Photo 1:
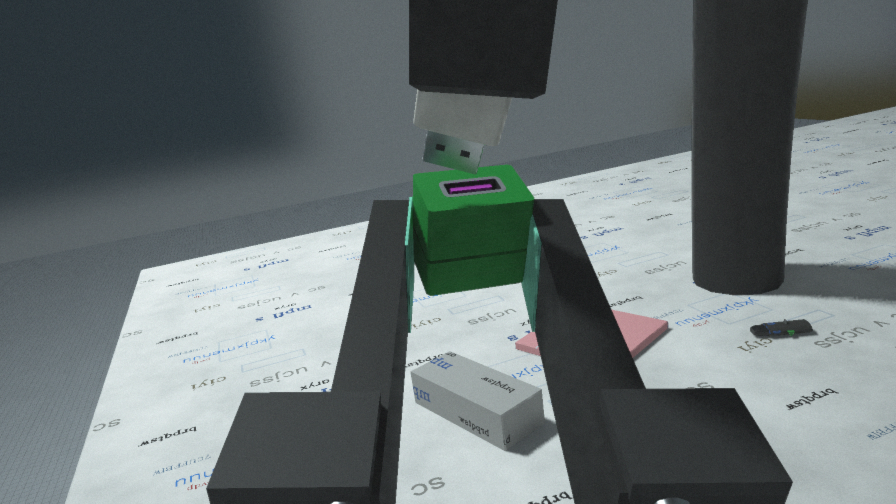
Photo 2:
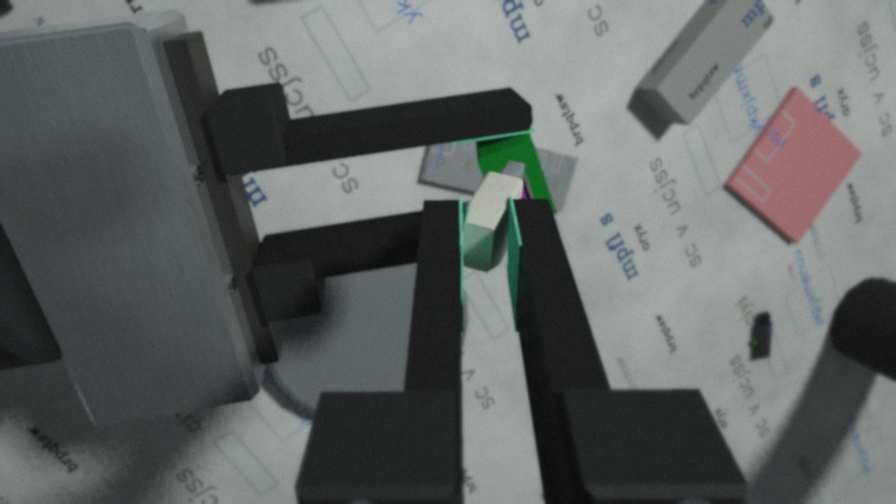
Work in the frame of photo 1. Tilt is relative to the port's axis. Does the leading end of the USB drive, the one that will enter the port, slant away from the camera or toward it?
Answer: away
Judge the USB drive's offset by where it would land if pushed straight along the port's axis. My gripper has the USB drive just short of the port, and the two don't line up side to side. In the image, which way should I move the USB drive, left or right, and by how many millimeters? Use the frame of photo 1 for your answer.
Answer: Right, 5.0 mm
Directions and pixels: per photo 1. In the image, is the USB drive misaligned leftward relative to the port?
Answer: Yes
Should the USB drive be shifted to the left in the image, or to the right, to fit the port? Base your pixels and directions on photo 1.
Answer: It should be shifted to the right.
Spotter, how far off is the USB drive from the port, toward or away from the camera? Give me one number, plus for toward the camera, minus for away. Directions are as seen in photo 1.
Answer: +1.5 mm
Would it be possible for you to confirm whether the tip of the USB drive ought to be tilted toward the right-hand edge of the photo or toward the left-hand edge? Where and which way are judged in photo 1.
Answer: It ought to be tilted toward the right-hand edge.
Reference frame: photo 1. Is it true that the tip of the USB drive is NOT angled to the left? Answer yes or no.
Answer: no
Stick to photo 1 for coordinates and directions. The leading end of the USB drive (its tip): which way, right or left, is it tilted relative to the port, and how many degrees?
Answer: Left, 7°
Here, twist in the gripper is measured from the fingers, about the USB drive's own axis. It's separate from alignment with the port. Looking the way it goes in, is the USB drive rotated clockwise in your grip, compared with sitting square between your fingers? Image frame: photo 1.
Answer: Yes
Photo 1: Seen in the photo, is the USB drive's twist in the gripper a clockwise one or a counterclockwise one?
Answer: It's a clockwise twist.
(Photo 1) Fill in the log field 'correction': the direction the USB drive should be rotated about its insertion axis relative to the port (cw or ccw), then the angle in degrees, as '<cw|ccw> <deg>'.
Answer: ccw 26
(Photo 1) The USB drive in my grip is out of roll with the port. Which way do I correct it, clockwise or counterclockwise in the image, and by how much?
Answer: Counterclockwise, by 26°.
